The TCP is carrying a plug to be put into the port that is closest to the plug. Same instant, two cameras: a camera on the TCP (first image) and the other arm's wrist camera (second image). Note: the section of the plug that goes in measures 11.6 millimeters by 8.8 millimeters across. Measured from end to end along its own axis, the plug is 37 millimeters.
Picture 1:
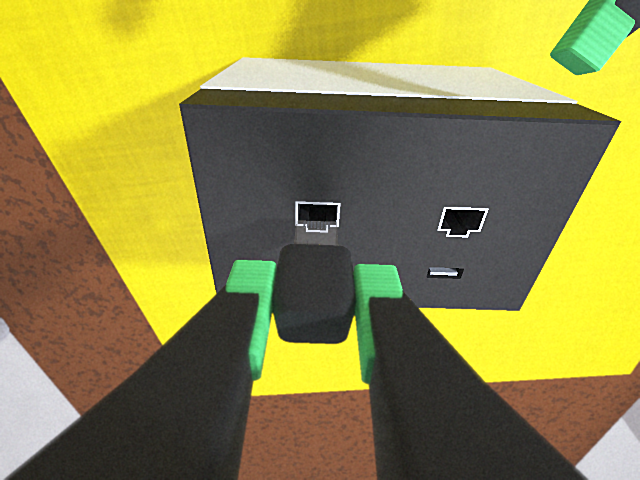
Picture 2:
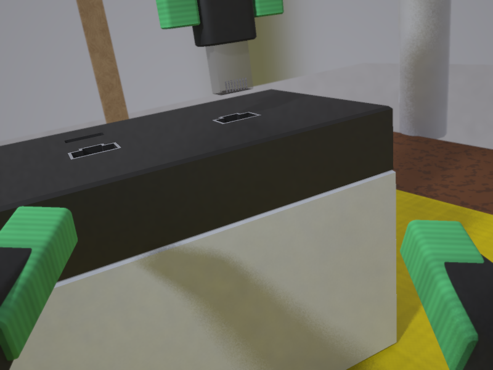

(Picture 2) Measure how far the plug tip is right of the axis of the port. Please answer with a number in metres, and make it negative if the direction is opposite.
0.0000
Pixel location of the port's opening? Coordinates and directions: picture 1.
[317, 214]
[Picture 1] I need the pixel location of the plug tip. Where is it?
[316, 230]
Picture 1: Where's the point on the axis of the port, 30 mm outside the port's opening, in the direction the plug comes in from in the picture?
[315, 278]
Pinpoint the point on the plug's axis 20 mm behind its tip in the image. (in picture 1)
[314, 275]
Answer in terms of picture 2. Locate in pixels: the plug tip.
[232, 91]
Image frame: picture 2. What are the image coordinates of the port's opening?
[236, 117]
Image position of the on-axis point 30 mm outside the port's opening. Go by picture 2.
[223, 21]
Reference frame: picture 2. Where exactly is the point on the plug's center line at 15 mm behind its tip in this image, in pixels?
[226, 42]
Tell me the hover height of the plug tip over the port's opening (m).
0.0086
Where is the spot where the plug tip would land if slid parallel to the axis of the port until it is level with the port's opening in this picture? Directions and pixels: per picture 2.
[236, 117]
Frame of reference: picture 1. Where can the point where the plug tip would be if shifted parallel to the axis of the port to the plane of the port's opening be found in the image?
[317, 215]
